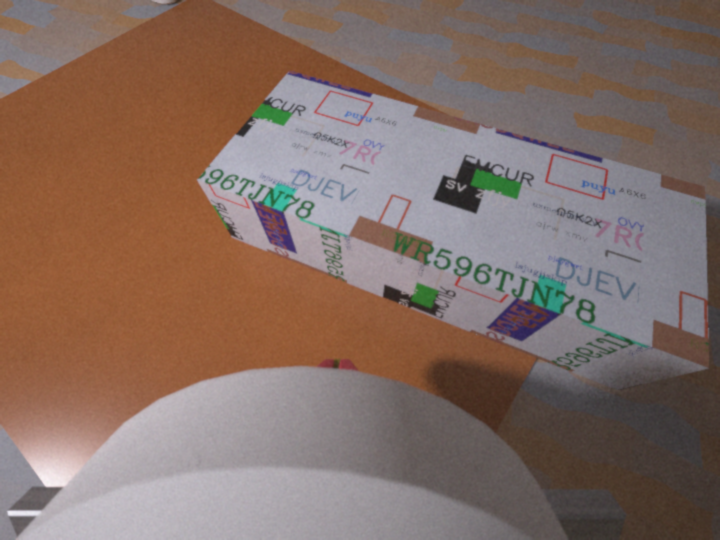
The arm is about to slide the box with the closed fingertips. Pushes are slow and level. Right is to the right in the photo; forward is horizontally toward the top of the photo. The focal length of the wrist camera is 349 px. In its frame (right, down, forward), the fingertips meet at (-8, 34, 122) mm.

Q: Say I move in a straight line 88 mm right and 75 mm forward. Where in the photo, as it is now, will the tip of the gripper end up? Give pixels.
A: (538, 196)

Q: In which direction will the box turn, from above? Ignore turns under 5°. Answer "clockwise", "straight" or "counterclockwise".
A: counterclockwise

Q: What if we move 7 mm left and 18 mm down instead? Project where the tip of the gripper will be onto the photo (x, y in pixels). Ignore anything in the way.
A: (323, 377)
